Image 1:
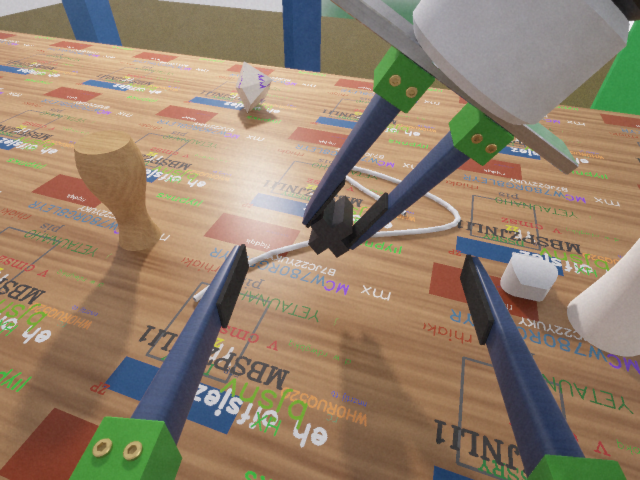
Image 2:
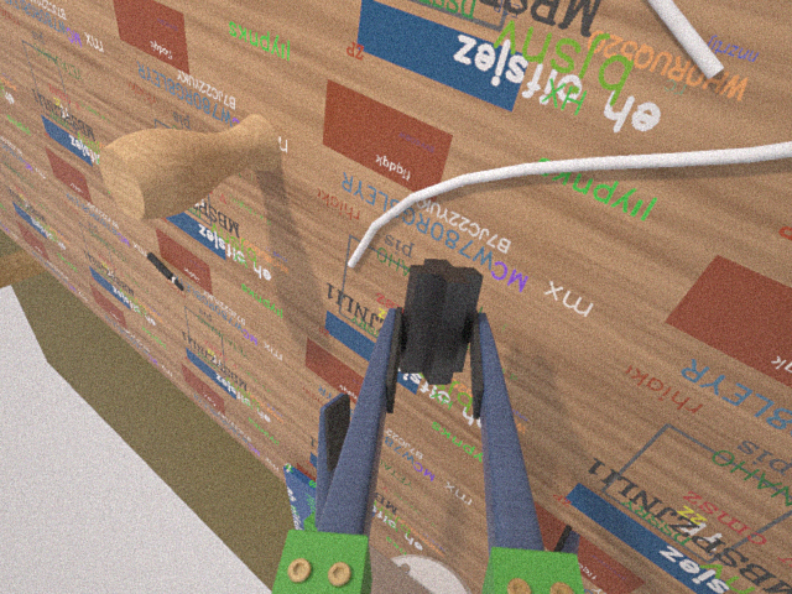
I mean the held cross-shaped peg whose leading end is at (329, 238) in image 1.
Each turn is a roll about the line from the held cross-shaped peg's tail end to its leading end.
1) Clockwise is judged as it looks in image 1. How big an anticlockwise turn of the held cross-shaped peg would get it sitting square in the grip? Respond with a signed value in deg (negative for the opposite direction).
20
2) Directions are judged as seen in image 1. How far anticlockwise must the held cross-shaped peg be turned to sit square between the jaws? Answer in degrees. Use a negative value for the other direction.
20
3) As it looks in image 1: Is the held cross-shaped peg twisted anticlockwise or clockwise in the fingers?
clockwise
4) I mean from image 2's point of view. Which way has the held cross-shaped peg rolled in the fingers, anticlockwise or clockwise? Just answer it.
anticlockwise
